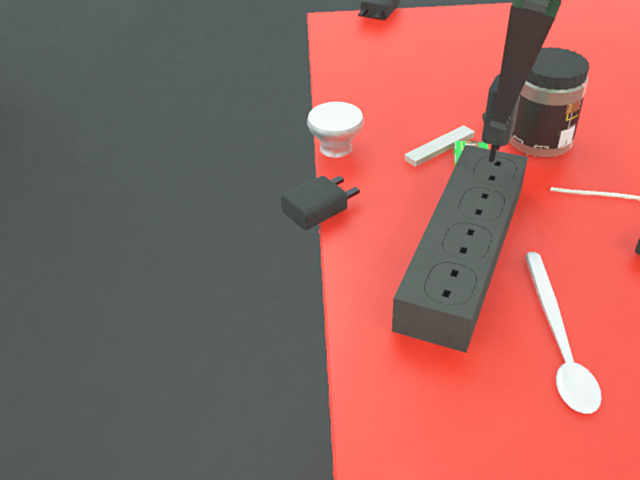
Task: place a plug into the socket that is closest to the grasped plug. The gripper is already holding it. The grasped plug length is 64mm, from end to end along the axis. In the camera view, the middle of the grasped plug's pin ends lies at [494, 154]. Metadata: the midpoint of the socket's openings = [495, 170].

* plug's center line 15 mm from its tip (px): [497, 138]
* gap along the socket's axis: 17 mm
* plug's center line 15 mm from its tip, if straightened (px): [496, 139]
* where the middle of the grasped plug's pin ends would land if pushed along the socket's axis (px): [491, 170]
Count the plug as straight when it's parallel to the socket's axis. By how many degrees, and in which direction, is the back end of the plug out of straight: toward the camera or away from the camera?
6°, away from the camera
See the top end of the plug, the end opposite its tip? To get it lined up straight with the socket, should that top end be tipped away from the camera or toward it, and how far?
Toward the camera, 6 degrees.
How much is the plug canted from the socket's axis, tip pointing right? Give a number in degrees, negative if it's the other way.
-1
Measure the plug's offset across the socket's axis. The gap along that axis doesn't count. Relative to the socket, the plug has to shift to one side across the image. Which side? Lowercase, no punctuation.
right
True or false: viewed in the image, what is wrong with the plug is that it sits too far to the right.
False
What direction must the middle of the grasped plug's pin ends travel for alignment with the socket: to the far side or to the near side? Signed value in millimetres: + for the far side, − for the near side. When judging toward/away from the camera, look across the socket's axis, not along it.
1
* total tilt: 6 degrees
